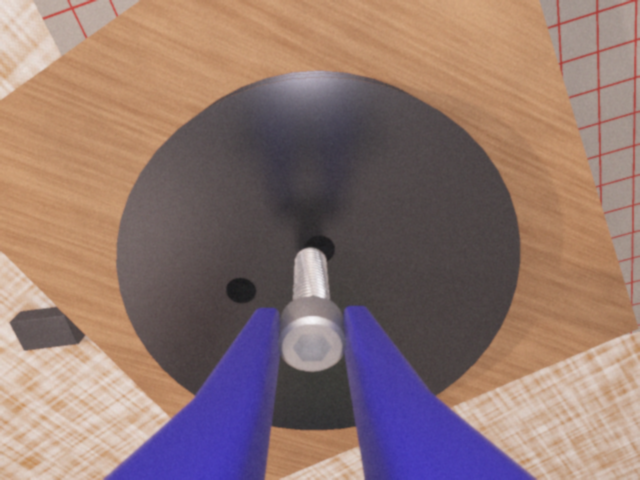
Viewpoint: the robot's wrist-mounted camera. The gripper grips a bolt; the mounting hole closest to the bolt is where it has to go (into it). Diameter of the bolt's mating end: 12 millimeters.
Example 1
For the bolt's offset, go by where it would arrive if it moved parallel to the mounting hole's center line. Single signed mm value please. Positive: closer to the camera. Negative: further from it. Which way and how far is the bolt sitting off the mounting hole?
-1.2
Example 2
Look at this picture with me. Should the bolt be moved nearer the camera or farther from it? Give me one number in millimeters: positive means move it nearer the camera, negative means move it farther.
+1.2 mm
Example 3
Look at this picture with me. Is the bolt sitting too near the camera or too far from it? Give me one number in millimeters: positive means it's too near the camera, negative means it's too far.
-1.2 mm
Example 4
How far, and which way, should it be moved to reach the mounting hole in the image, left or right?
3.6 mm right
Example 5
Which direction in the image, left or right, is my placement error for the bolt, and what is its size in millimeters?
Left, 3.6 mm
